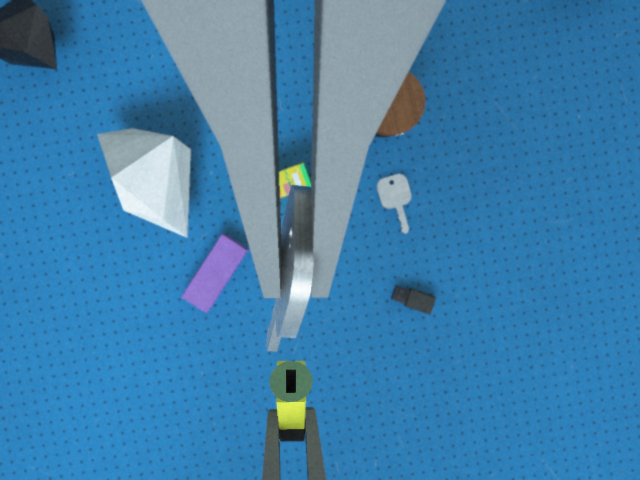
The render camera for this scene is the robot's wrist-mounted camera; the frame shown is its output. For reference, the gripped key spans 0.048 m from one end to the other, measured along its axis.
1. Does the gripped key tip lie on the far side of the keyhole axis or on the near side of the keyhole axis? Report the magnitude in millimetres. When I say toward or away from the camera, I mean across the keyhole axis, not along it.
2.4 mm to the near side
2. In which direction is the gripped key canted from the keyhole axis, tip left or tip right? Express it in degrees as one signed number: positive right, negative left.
-9
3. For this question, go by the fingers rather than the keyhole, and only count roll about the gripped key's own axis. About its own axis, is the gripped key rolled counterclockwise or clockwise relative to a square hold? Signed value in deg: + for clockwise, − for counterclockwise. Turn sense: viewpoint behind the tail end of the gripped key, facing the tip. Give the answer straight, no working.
0
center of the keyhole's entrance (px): (291, 381)
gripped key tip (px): (270, 344)
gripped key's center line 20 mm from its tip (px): (282, 302)
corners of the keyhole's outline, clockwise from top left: (286, 369), (296, 369), (296, 392), (286, 392)
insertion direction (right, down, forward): [-0.03, 0.59, 0.80]
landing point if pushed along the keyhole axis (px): (274, 390)
